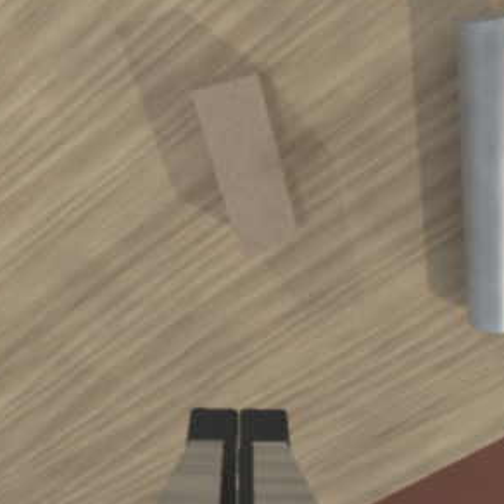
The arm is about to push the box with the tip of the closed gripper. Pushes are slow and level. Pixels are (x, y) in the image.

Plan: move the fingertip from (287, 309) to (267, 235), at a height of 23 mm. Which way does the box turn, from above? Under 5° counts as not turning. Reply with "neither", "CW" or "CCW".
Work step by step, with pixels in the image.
In the image, it goes mostly up.
The center of mass is at (248, 162). Projected to the push's height, it's at (248, 167).
The push's line passes through the center of mass.
Pushing up, through the center of mass, slides it with almost no turn.
Answer: neither
